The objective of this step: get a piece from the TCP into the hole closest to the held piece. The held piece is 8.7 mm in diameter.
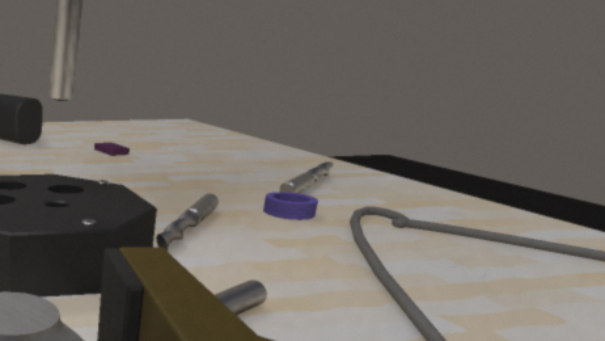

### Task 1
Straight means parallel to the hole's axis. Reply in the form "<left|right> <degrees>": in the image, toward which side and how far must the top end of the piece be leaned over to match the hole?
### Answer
left 2
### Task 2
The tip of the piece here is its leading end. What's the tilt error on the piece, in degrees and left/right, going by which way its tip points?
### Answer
2° left
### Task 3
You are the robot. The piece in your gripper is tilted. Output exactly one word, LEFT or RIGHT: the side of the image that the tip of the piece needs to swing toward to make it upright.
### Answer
RIGHT
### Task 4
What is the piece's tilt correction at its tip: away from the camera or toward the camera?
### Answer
The tip needs 12° toward the camera.
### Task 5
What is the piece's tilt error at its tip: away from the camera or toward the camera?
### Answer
The tip is off by 12° away from the camera.
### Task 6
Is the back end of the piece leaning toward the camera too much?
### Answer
Yes
